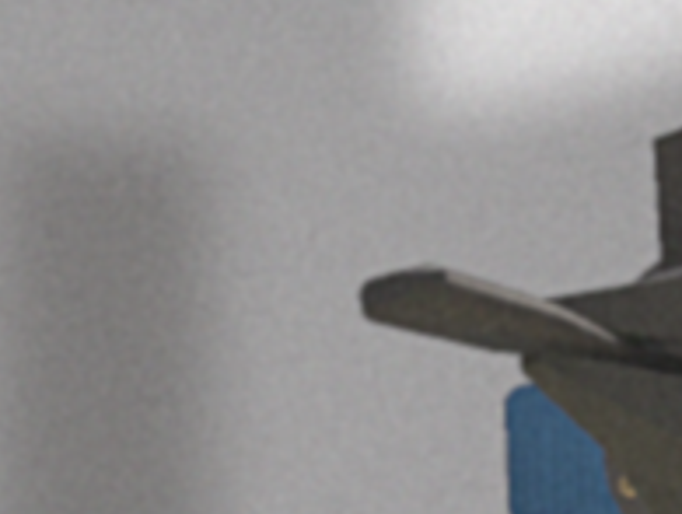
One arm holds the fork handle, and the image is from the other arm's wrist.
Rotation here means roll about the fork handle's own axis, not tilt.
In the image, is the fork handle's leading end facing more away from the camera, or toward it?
toward
